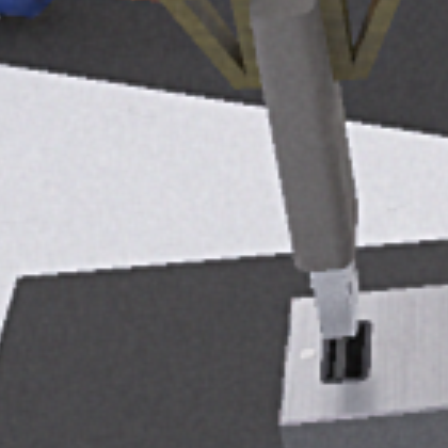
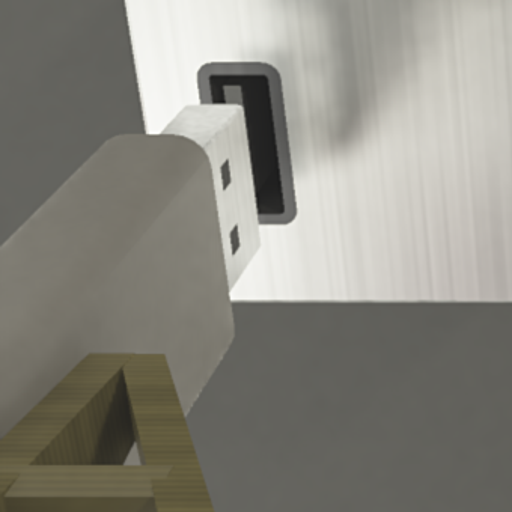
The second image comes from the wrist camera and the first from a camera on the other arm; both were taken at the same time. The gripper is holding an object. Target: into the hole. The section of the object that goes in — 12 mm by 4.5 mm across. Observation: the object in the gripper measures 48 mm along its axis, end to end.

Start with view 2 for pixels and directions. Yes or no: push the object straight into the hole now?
Yes. It's lined up and straight, so push it straight in.
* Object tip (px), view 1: [340, 312]
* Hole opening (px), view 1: [346, 351]
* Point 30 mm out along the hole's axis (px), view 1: [314, 161]
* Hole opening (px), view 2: [247, 145]
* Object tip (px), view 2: [224, 176]
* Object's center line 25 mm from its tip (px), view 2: [99, 335]
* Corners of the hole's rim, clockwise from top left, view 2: [208, 73], [267, 74], [285, 214], [228, 214]
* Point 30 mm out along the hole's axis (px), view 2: [107, 326]
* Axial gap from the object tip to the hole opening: 6.4 mm
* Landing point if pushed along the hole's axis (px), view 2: [248, 144]
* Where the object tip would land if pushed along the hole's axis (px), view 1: [346, 351]
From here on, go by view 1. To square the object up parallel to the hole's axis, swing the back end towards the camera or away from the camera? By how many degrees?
0 degrees
